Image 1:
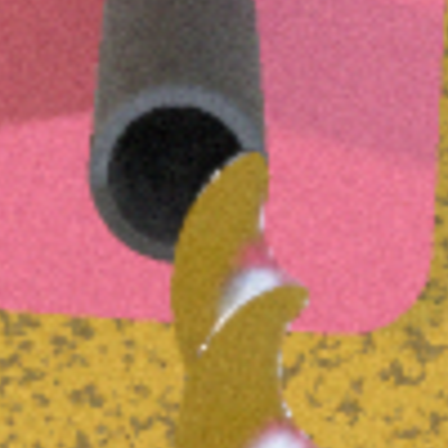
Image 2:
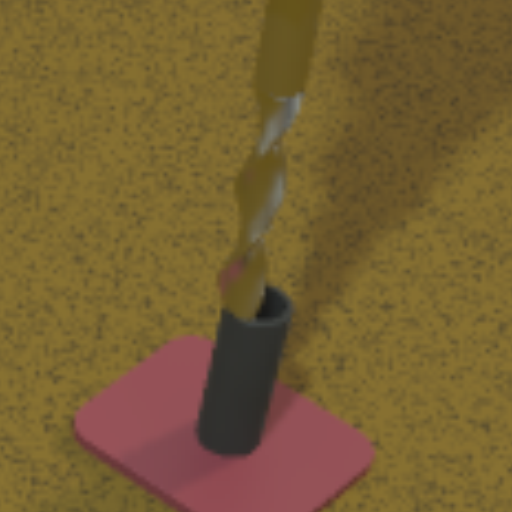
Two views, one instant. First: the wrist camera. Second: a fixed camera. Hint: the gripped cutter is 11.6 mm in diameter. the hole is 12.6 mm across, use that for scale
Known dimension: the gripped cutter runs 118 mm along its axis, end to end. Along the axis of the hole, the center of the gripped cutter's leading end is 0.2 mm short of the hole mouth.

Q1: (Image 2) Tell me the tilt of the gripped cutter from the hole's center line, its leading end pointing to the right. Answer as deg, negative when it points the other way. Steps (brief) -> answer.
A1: Leading end at [236, 306]
50 mm back along its center line: [268, 139]
If it were straight, that would be at [274, 140]
The difference has a component of 5.8 px to the left
At about 4.61 px/mm, that's 5.8 / 4.61 = 1.3 mm
Its tail end leans asin(1.3 / 50) = 1° that way, so its leading end points to the right
Answer: 1
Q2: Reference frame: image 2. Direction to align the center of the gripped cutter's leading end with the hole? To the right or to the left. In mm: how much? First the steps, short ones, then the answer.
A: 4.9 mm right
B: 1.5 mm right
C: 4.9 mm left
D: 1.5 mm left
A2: Leading end at [236, 306], hole at [259, 302]
Gap along the axis ≈ 0.2 mm
Pushed straight in, it lands at [236, 306]
Its miss has a component of 21.2 px to the left
Scale that way ≈ 4.36 px/mm
Offset = 21.2 / 4.36 = 4.9 mm
Answer: A
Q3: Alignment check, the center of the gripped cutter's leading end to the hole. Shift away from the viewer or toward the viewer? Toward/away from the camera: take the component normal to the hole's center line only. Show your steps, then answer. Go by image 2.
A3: Image 2: leading end at [236, 306], hole at [259, 302]
Image 1: leading end at [234, 211], hole at [178, 174]
Let g be the gap along the axis, d the offset away from image 2's camera, and s the offset to the right in image 2
s ≈ -4.9 mm
In image 2 it looks -1.9 mm out along the axis: 0.76 g + 0.65 d = -1.9
In image 1 it looks 5.0 mm across the axis (right is positive): -0.9 d - 0.45 s = 5.0
Solving: g = 0.2 mm, d = -3.1 mm
Answer: away
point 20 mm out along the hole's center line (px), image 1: [177, 262]
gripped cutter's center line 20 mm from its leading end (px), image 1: [241, 307]
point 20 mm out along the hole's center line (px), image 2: [274, 238]
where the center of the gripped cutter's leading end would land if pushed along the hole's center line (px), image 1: [234, 209]
